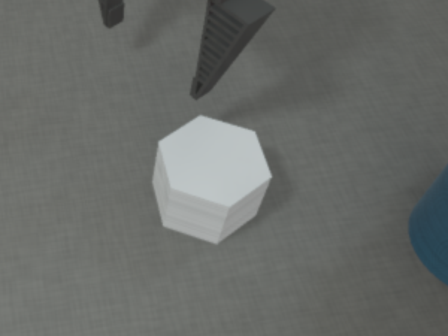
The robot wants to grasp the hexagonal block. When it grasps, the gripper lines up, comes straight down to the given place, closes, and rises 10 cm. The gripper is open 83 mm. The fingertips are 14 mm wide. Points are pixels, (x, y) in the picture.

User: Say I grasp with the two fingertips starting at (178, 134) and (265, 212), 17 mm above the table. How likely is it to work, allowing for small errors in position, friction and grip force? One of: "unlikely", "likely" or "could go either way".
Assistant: likely
